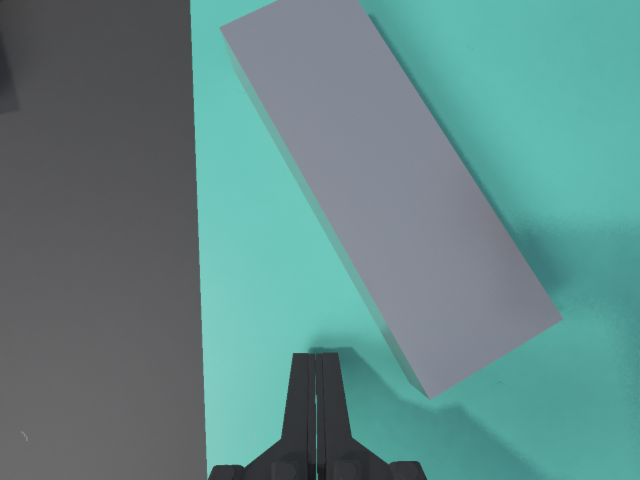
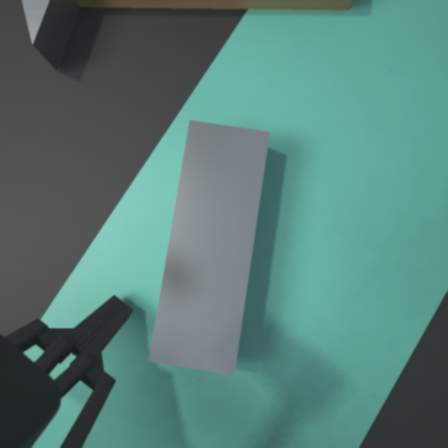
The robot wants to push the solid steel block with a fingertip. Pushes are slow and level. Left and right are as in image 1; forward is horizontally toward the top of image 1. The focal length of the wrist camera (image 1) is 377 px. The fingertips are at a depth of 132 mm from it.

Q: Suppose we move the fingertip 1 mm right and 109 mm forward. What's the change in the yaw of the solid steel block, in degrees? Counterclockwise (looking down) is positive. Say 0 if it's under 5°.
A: -15
